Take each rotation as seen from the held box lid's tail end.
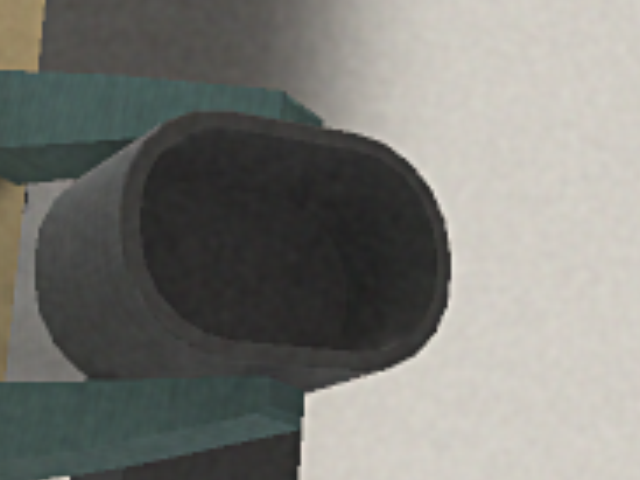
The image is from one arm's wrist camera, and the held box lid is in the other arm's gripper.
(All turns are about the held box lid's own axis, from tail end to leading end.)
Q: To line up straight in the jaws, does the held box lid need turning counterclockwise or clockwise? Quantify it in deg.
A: counterclockwise, 5°
